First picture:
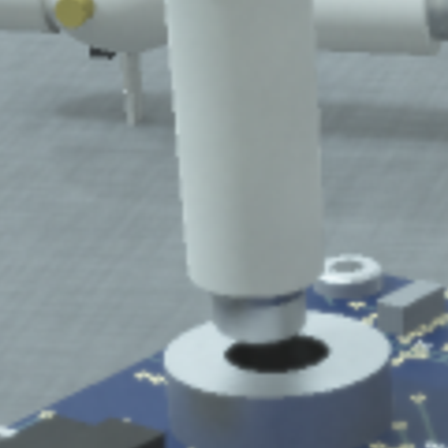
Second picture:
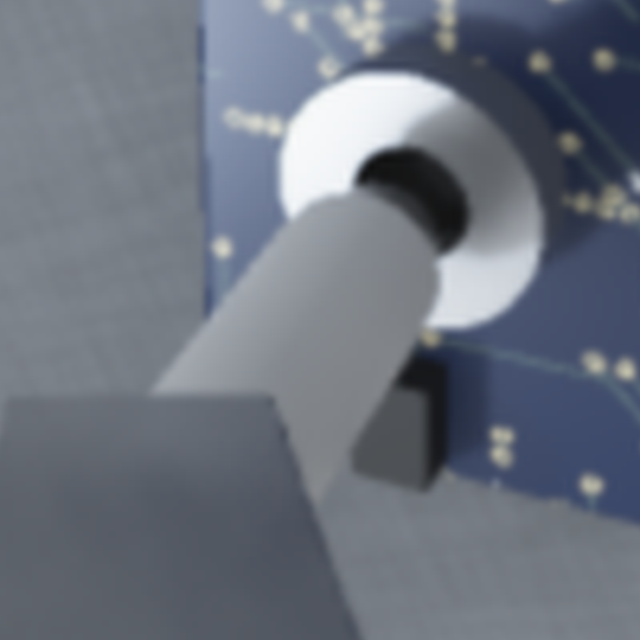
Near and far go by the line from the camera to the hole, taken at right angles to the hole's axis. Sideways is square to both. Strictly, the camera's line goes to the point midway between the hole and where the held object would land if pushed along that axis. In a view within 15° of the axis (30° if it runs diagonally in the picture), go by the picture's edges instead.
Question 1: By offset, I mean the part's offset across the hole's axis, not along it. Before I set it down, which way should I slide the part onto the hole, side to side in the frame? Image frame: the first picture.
Right
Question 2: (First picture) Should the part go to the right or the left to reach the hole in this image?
The right
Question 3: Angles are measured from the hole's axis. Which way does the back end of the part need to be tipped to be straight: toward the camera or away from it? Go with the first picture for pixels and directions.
The back end needs to be tipped away from the camera.
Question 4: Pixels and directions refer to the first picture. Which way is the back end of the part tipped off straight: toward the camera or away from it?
The back end is tipped toward the camera.
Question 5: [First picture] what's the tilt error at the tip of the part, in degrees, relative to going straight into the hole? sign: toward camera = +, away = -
-3°
